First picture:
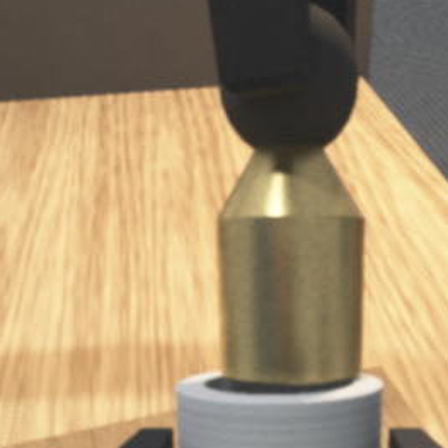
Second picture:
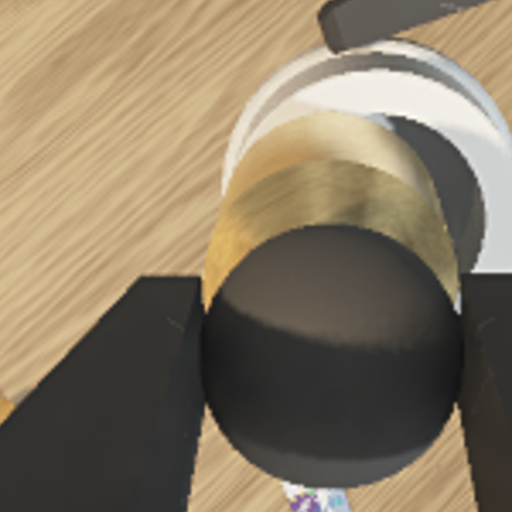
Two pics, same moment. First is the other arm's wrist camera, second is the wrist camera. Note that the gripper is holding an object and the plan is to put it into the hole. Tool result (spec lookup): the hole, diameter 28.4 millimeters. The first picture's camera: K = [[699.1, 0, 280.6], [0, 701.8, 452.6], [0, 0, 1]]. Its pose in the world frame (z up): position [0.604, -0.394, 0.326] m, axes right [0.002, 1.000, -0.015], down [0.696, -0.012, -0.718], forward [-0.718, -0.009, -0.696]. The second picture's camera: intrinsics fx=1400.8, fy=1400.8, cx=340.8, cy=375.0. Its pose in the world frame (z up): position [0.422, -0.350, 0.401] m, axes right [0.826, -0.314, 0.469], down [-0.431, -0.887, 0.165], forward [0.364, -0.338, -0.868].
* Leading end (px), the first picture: [291, 373]
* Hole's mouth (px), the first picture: [279, 381]
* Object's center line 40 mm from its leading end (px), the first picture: [289, 152]
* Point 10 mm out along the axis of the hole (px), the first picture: [278, 327]
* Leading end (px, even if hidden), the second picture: [330, 220]
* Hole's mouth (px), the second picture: [375, 223]
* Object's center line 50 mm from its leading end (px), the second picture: [331, 353]
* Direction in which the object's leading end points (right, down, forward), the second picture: [-0.01, -0.35, 0.94]
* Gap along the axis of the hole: 0.7 mm
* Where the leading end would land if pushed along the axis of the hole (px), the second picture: [330, 219]
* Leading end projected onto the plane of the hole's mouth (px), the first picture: [291, 377]
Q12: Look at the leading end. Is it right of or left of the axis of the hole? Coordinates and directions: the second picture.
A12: Left
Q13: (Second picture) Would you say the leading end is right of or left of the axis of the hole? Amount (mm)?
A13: Left, 5.8 mm
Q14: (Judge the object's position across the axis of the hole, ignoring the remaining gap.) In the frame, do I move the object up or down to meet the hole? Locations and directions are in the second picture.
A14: down
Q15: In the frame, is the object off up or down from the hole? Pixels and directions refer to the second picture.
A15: up
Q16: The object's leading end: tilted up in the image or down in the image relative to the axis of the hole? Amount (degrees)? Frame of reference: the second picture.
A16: 0.0°
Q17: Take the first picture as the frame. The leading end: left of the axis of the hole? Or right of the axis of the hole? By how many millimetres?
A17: Right, 2.4 mm
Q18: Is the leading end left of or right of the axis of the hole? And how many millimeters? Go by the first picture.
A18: Right, 2.4 mm
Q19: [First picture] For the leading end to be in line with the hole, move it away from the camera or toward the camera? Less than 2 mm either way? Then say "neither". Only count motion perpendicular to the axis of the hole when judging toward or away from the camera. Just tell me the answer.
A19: Toward
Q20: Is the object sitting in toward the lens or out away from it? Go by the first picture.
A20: out
